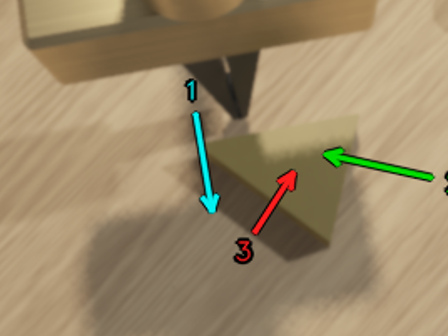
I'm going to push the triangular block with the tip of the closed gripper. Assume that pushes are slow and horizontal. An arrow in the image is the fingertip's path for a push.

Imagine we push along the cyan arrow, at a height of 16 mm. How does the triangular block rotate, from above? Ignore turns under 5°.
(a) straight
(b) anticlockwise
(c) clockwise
b
